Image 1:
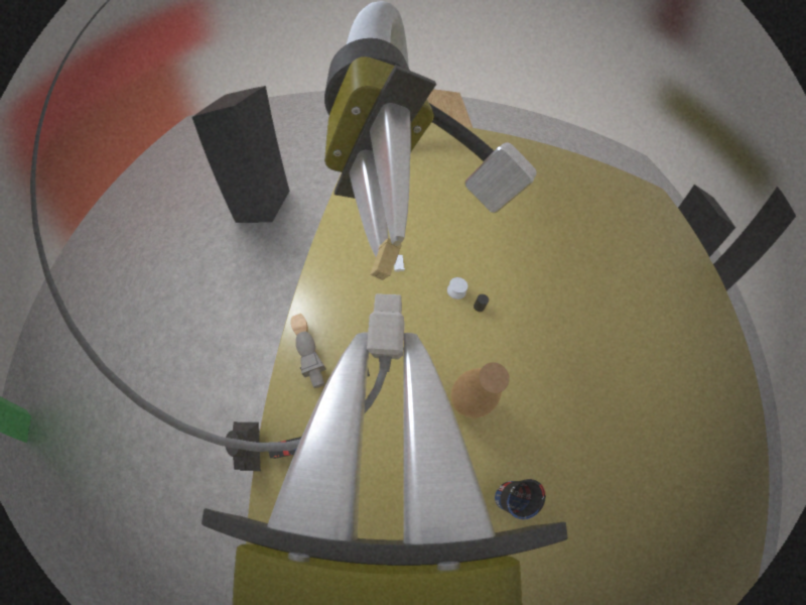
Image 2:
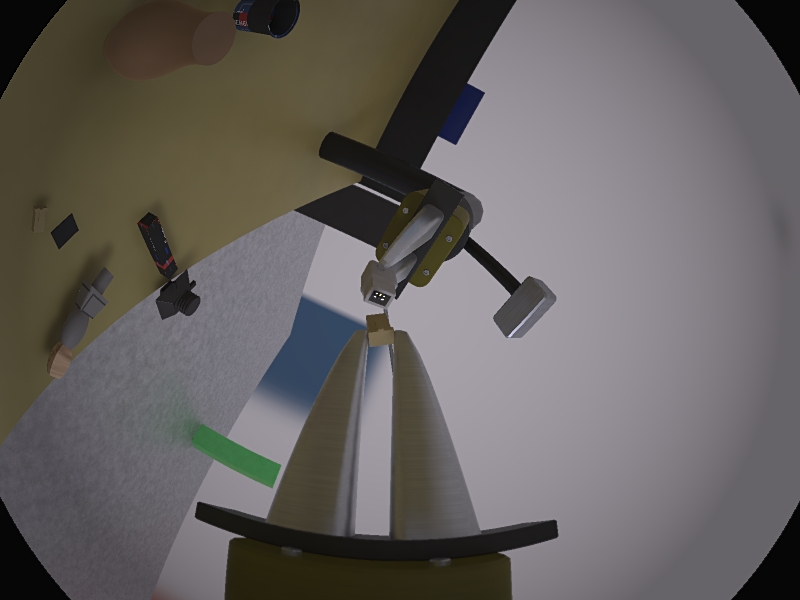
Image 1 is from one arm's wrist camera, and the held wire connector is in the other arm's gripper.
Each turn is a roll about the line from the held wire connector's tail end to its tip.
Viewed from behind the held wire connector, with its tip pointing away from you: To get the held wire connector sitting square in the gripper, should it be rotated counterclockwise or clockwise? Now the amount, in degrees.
2° clockwise
